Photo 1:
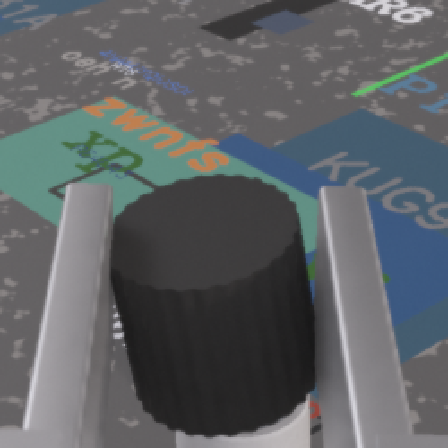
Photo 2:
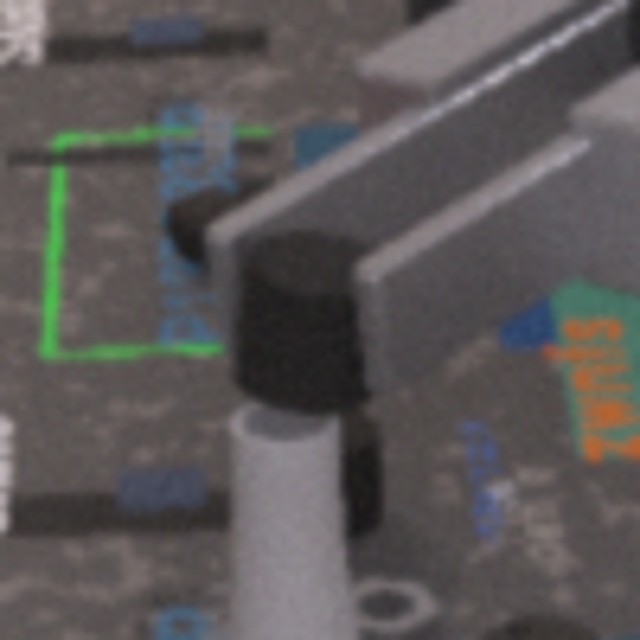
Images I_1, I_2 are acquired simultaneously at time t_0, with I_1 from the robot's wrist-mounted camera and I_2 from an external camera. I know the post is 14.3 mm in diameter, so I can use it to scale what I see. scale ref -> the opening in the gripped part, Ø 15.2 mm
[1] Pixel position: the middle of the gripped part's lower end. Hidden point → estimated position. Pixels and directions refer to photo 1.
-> [228, 371]
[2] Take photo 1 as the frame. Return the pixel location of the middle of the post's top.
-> [241, 396]
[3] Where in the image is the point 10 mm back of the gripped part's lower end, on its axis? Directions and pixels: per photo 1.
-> [213, 293]
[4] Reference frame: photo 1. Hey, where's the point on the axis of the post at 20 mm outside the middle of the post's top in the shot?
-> [236, 231]
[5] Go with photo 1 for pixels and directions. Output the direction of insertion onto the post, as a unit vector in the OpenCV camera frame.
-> [0.04, 0.92, 0.38]
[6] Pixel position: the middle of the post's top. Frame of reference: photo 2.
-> [284, 421]
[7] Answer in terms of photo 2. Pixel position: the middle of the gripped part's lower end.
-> [304, 381]
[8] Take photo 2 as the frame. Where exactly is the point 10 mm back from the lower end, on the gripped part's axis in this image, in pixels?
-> [312, 315]
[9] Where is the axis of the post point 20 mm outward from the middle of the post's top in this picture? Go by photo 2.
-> [278, 287]
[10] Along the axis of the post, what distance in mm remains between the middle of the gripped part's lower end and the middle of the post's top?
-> 5.2 mm
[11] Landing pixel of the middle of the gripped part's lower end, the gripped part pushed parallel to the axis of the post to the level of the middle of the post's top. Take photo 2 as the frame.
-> [305, 415]
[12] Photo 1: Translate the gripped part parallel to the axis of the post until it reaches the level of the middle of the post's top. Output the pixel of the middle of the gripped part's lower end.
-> [229, 414]
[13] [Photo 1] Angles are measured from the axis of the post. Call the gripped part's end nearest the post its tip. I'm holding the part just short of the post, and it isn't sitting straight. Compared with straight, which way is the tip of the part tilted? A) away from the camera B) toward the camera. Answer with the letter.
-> A
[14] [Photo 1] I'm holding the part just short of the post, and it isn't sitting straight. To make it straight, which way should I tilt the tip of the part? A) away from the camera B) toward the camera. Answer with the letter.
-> B
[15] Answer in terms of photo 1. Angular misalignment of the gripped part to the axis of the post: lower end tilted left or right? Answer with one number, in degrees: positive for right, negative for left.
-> 7
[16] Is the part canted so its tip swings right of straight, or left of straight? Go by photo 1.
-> Right
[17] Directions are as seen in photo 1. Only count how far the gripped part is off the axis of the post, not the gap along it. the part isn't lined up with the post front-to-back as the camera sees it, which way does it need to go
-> back, away from the camera
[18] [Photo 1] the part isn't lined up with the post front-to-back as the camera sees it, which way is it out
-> forward, toward the camera
